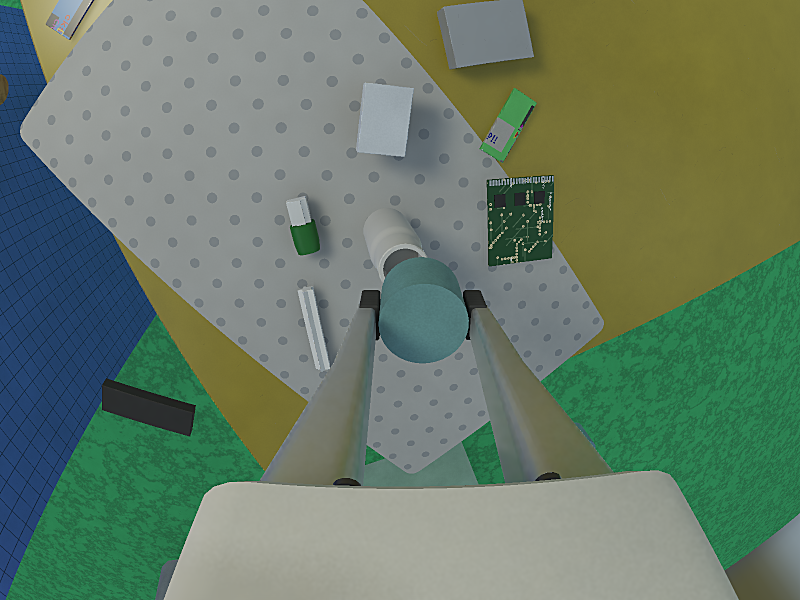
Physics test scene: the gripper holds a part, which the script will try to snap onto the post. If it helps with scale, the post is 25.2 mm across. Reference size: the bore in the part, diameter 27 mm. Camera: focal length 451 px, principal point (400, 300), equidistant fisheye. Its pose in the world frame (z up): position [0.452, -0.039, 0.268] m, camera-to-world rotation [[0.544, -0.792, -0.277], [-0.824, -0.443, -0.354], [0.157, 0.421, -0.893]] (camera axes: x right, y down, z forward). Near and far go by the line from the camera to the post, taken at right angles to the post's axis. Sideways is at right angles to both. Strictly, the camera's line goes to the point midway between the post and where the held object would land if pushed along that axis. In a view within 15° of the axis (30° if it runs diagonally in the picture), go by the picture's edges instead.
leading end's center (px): (420, 293)
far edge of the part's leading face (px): (435, 325)
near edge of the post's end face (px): (394, 247)
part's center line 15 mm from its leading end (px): (422, 310)
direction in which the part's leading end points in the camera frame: [0.00, -0.42, 0.91]
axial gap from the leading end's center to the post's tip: 4.1 cm
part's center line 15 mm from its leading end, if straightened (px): (428, 310)
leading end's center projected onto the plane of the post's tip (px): (403, 259)
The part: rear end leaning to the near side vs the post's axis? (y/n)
yes
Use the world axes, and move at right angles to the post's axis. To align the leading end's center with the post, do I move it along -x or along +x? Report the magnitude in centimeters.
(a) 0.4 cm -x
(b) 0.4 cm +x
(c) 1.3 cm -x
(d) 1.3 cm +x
a
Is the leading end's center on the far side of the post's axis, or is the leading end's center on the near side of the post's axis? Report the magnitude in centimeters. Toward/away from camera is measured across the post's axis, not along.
0.5 cm to the near side
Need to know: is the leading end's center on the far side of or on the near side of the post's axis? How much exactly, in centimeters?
0.5 cm to the near side
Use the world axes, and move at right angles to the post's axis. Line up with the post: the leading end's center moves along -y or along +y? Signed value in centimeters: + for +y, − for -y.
-0.3
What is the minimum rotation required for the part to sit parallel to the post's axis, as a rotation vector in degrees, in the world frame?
[8, 5, 0]
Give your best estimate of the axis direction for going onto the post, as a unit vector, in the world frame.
[0.00, 0.00, -1.00]
